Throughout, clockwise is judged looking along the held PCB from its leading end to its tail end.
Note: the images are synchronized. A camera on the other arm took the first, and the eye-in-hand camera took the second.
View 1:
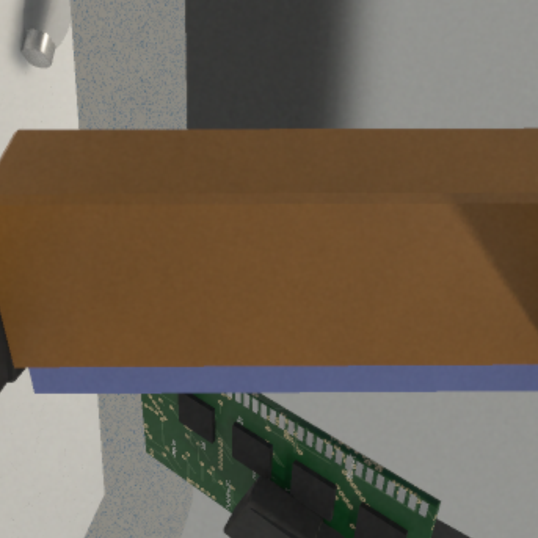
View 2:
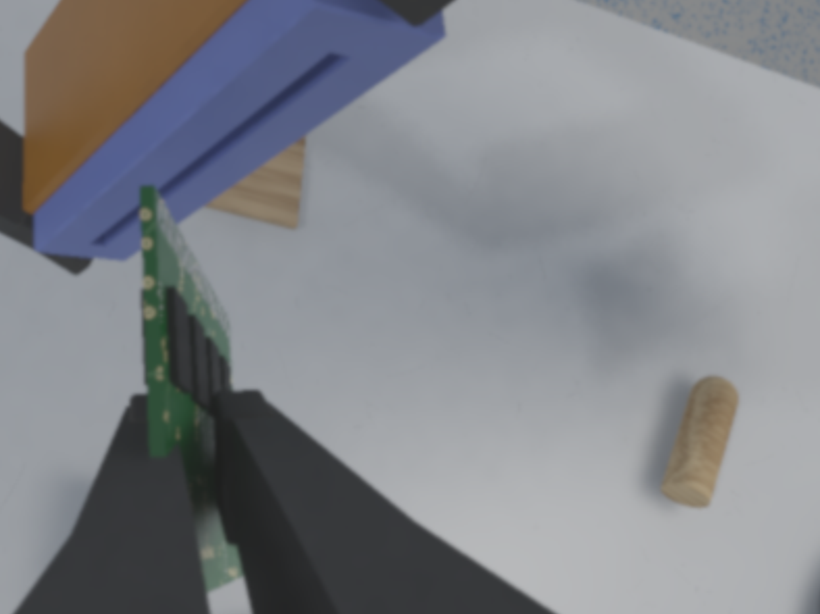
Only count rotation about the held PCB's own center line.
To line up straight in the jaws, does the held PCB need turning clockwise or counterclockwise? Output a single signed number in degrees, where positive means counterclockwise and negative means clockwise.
11
